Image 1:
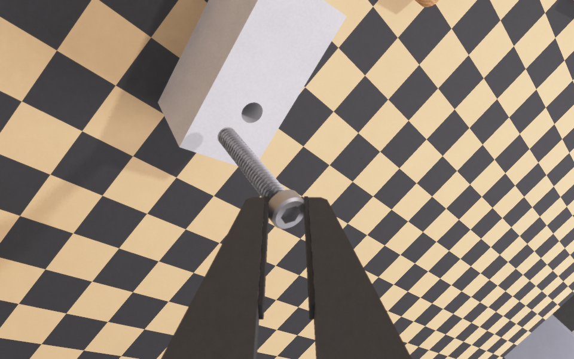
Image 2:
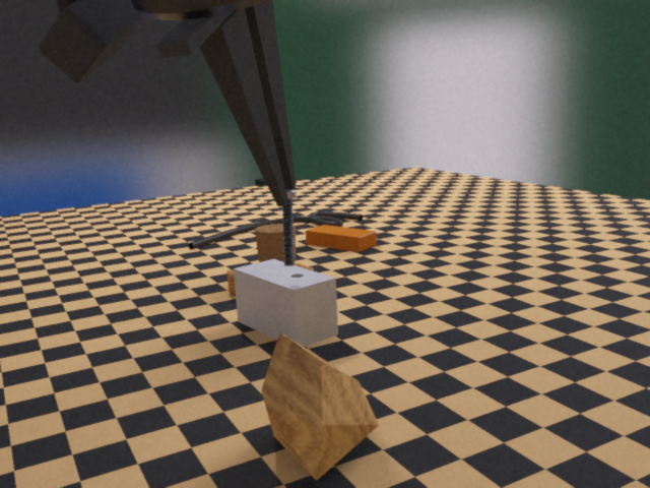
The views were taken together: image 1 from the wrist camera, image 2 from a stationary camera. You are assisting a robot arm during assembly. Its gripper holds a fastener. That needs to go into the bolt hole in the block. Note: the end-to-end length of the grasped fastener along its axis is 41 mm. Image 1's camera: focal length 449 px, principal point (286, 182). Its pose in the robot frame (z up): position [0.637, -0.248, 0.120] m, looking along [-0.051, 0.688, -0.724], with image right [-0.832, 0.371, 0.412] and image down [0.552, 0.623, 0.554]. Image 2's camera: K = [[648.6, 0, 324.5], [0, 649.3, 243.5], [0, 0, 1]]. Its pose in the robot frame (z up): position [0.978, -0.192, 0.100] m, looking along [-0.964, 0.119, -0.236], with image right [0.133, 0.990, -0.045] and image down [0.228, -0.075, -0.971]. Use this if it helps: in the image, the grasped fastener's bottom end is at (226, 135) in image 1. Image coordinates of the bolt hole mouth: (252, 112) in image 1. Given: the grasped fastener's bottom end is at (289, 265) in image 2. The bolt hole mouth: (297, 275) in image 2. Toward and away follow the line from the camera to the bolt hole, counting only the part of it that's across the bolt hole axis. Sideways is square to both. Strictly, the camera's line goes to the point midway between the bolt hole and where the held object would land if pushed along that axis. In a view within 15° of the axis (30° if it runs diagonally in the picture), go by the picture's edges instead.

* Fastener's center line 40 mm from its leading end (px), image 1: (289, 212)
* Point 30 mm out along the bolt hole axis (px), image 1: (290, 160)
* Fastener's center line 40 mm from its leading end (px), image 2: (287, 191)
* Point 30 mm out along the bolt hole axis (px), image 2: (294, 223)
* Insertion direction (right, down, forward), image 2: [0.05, 0.97, 0.24]
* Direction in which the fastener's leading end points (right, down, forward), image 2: [0.02, 0.98, 0.18]
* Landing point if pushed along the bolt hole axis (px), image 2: (290, 282)
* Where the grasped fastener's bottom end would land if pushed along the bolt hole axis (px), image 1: (216, 121)
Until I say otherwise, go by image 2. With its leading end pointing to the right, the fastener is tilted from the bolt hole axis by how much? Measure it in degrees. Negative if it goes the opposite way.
-2
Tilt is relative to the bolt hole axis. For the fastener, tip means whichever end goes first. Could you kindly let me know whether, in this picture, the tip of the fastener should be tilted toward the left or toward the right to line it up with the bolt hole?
The tip should be tilted toward the right.
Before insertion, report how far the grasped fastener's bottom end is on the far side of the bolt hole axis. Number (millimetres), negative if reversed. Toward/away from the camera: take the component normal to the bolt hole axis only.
-11.4
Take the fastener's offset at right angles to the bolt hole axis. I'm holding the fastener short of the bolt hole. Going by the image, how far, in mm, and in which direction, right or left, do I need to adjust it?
3.9 mm, right
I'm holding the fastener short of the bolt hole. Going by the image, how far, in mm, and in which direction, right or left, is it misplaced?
3.9 mm, left
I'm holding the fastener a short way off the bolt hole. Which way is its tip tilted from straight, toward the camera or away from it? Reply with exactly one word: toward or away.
toward
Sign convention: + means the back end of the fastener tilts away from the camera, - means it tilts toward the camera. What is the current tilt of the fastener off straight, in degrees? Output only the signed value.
+3
